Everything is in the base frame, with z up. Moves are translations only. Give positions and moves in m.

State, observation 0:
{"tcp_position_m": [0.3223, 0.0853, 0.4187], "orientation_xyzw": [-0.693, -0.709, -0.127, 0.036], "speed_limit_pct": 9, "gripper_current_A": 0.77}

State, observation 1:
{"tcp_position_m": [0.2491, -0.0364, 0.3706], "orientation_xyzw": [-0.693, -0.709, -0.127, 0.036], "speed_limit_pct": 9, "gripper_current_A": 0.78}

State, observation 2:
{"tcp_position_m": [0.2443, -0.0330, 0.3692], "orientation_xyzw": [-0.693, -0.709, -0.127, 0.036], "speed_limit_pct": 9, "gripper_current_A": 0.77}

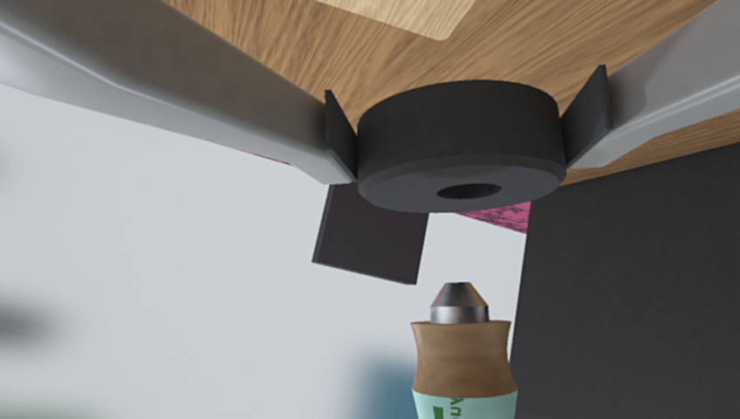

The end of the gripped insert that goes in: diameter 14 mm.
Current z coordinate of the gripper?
0.3692
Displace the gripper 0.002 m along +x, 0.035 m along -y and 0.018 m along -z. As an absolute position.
[0.2463, -0.0680, 0.3512]
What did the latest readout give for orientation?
[-0.693, -0.709, -0.127, 0.036]
